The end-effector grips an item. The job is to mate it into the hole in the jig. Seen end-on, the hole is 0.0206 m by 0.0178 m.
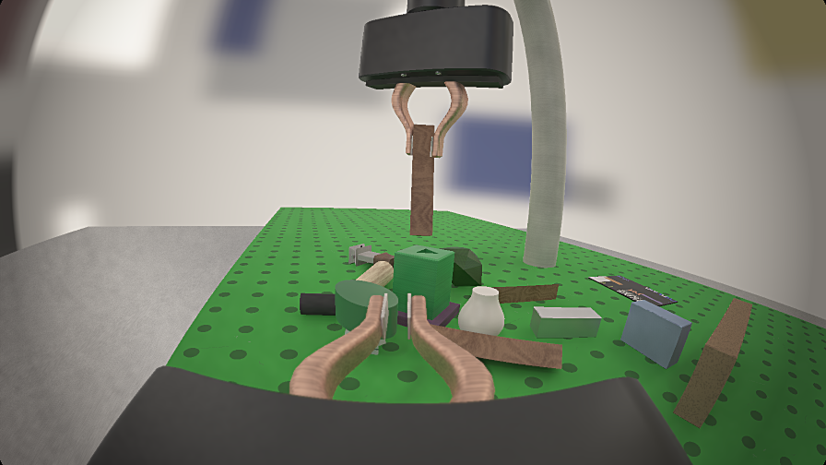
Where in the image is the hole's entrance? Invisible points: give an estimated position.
[426, 251]
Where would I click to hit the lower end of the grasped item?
[420, 235]
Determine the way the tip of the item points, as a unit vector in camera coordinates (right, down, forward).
[-0.03, 1.00, -0.06]
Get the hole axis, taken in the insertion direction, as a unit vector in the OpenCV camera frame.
[-0.07, 0.98, 0.17]
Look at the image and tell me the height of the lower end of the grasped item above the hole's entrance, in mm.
13.2 mm
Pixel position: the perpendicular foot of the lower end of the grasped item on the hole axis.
[428, 236]
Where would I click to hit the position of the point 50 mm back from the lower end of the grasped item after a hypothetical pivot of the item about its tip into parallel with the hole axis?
[424, 179]
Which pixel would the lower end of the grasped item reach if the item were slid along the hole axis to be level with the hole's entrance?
[419, 250]
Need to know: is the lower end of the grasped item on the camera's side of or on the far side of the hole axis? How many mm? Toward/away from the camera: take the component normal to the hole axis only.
Can't tell exactly from this view: somewhere between 10.0 mm to the camera's side and 7.0 mm to the far side. I'd look again from closer, or from another side.
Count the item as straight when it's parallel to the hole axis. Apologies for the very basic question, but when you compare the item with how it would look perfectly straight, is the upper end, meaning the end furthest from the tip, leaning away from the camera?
Yes
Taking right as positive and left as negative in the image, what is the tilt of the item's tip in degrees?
2.6°
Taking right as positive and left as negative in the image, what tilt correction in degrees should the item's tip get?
-2.6°
